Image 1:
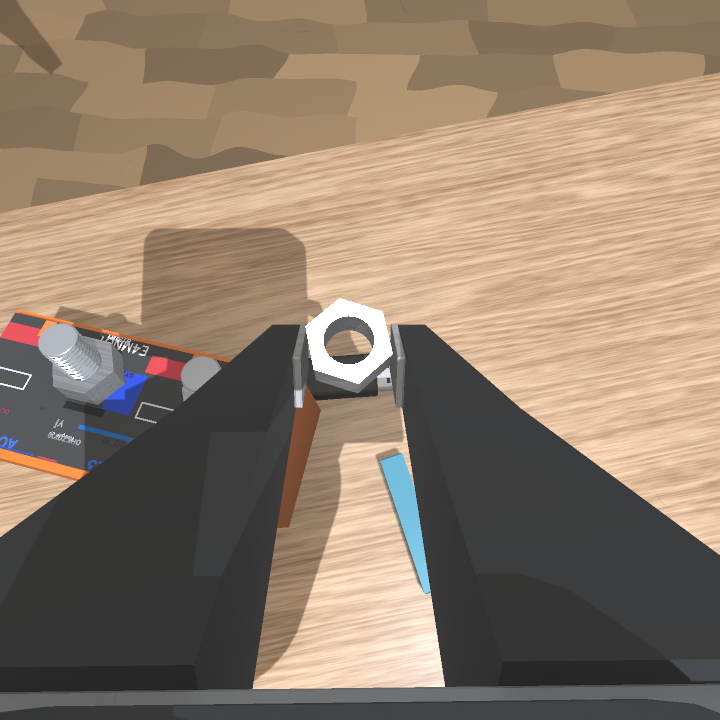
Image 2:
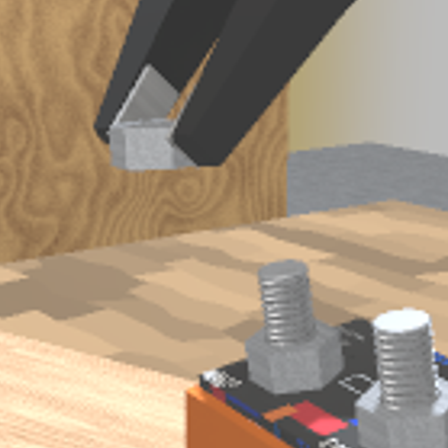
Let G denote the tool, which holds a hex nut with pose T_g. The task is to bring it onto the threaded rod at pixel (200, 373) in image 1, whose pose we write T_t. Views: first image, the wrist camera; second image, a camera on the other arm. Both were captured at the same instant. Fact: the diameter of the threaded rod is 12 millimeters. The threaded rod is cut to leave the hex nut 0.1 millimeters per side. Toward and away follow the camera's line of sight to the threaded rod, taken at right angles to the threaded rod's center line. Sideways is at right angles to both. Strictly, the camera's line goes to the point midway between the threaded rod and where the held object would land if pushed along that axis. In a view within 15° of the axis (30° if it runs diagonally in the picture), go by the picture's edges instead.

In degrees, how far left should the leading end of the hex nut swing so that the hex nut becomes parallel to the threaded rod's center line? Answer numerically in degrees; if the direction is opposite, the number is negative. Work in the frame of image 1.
+2
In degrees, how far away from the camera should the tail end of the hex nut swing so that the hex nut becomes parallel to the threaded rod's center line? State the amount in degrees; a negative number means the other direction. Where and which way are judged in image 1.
+10
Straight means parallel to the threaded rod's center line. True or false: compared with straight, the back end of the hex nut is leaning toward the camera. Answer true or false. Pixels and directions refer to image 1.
true
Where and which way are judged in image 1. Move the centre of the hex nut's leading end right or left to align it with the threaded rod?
Left
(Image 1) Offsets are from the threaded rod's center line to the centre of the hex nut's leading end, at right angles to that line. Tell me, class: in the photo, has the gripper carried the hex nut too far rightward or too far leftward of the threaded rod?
It has carried it too far rightward.
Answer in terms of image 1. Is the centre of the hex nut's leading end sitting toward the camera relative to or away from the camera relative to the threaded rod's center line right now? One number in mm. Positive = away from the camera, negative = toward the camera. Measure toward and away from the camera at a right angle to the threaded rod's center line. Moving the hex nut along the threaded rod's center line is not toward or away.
-18.5
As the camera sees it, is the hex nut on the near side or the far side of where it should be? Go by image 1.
the near side
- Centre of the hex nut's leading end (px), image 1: [348, 352]
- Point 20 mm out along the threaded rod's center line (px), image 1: [179, 340]
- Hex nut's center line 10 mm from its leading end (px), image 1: [348, 340]
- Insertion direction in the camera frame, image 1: [0.00, 0.45, 0.90]
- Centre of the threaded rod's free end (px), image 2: [282, 268]
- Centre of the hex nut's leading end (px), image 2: [155, 165]
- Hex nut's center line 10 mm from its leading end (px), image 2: [153, 124]
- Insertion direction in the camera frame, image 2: [0.14, 0.92, 0.38]
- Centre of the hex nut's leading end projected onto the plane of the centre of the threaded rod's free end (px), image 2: [168, 238]
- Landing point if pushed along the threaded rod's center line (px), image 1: [350, 383]
